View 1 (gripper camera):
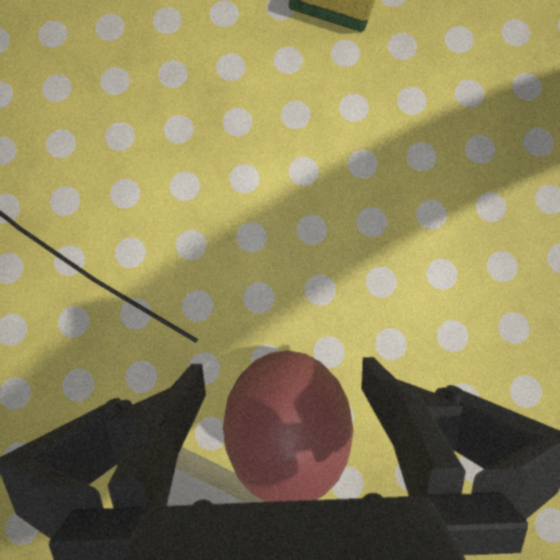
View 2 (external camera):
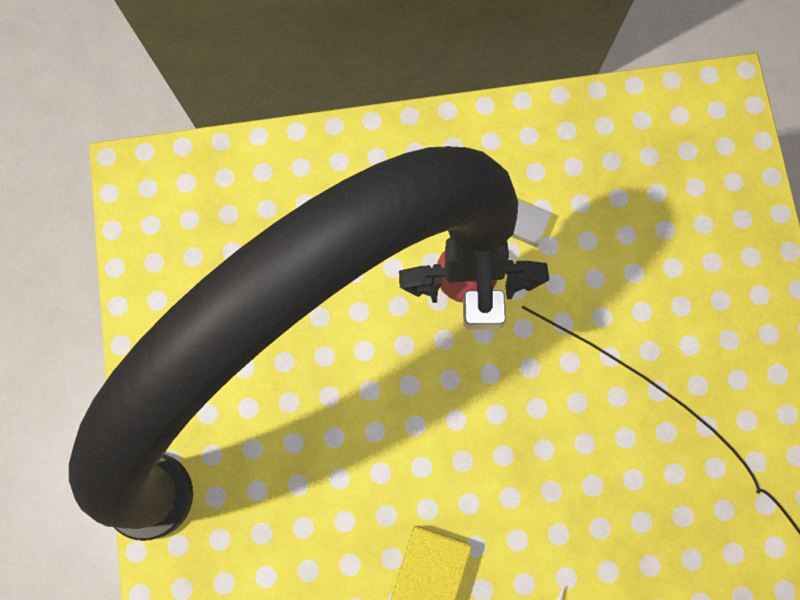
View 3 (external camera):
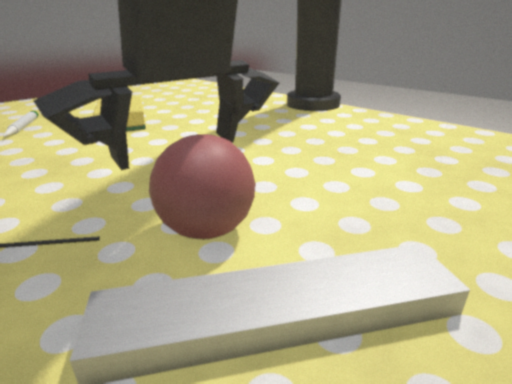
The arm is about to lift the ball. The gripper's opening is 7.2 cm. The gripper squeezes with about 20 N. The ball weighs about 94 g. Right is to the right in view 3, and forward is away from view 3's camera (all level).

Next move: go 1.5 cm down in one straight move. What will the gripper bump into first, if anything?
Nothing
